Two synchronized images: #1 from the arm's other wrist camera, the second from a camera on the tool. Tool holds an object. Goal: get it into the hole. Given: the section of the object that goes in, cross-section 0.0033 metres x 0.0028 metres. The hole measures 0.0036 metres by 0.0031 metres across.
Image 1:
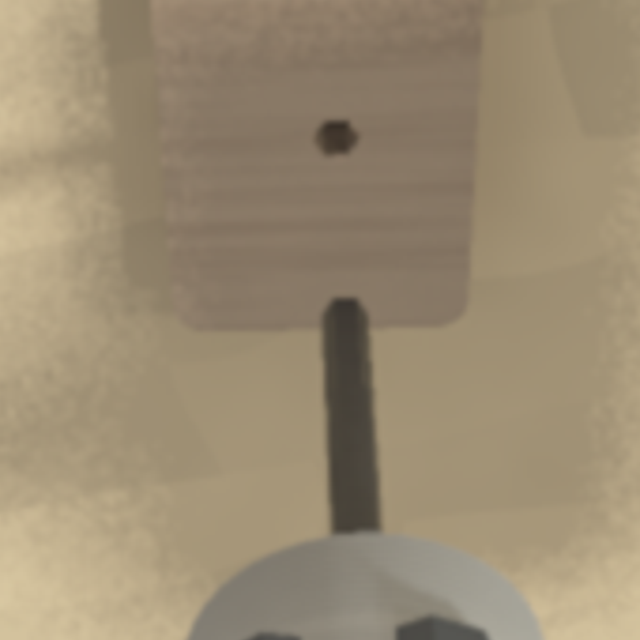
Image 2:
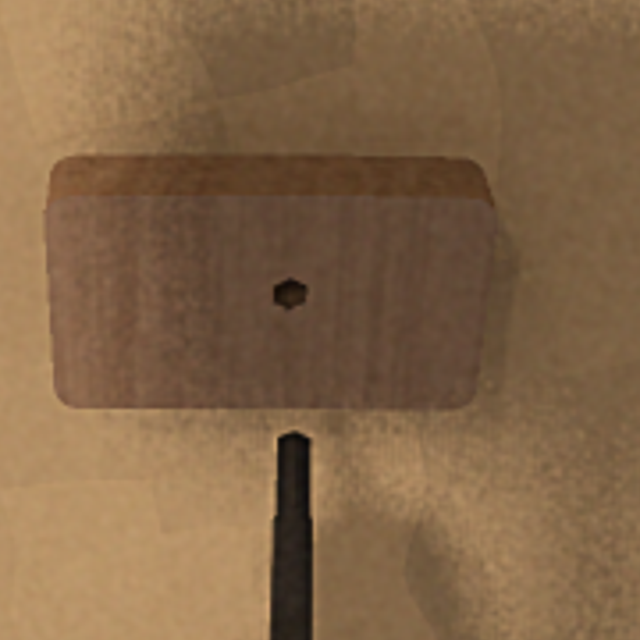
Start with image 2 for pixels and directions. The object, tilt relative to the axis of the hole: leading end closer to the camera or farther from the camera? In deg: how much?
farther, 1°
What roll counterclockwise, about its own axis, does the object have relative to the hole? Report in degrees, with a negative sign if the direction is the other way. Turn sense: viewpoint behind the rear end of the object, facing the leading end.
-1
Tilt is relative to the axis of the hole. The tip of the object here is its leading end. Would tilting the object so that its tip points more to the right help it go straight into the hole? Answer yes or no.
no
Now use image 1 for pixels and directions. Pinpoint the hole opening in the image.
(336, 139)
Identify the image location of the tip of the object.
(344, 313)
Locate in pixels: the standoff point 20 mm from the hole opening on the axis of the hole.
(343, 300)
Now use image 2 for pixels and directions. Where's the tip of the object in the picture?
(293, 444)
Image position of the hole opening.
(290, 295)
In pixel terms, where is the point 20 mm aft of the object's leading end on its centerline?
(291, 611)
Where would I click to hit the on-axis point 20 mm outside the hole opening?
(301, 426)
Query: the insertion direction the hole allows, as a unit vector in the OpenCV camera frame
[0.02, -0.68, 0.73]
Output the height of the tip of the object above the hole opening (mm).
22.4 mm
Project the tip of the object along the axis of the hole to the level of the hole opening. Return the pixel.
(281, 294)
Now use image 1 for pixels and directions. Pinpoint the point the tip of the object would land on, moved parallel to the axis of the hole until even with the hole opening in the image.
(336, 130)
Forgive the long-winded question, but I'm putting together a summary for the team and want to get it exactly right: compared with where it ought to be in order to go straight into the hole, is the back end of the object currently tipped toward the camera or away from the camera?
Toward
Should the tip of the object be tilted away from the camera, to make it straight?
No
